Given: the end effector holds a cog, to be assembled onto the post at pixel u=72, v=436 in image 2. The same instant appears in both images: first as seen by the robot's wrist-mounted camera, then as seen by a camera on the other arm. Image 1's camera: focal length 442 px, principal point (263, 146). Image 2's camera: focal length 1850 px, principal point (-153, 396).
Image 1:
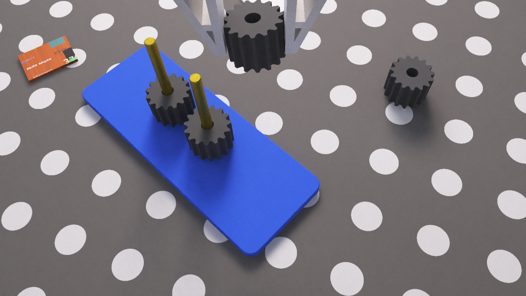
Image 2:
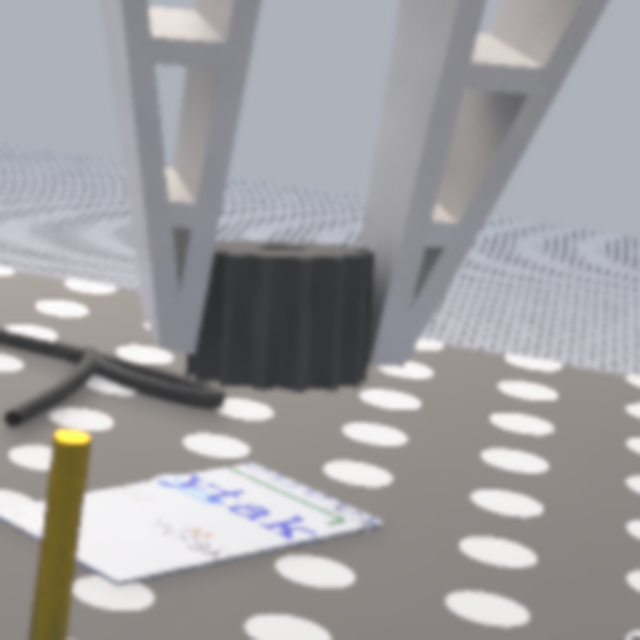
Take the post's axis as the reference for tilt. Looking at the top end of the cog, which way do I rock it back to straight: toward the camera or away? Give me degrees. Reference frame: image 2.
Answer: Toward the camera, 7°
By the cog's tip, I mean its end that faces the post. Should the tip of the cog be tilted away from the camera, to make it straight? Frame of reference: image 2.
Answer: Yes
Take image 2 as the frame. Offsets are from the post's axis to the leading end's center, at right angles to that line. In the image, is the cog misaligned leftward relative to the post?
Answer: No
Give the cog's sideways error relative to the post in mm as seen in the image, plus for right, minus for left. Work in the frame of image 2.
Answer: +26 mm
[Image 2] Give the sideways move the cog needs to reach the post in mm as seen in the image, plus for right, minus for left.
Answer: -26 mm
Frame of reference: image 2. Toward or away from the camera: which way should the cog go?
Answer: Toward the camera
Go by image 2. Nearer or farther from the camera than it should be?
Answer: farther
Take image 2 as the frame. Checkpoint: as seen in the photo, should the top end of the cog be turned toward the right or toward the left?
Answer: right
